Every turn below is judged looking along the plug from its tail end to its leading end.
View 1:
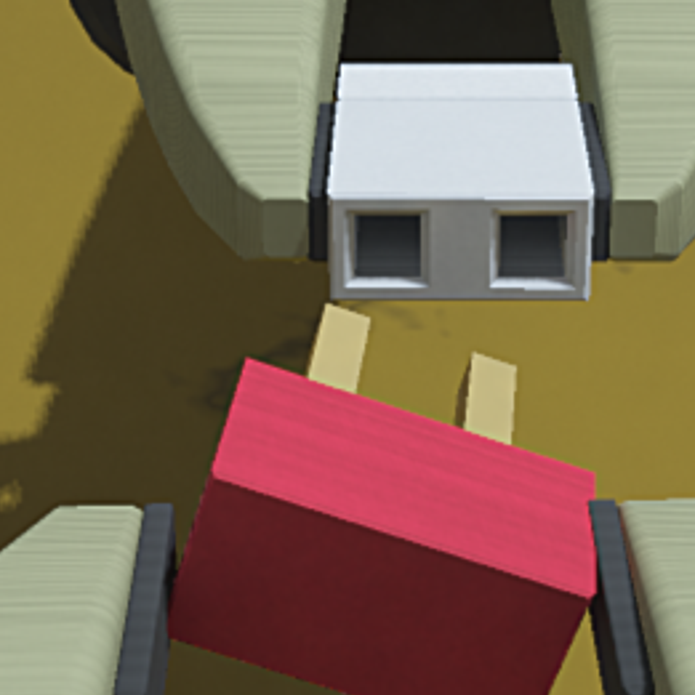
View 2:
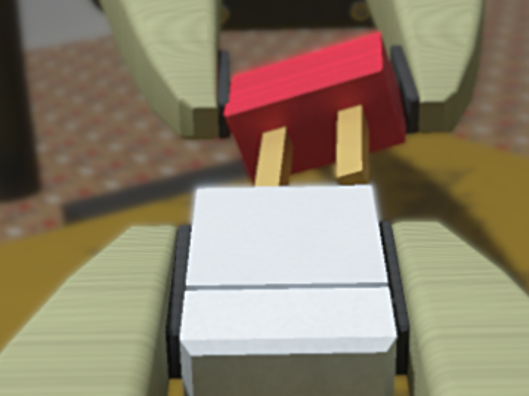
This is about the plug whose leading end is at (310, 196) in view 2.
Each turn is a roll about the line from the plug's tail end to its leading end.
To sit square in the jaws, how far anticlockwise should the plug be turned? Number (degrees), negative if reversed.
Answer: +18
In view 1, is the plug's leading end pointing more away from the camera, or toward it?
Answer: away
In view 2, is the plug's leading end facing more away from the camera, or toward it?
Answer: toward
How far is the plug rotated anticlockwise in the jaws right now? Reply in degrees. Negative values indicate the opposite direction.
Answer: -18
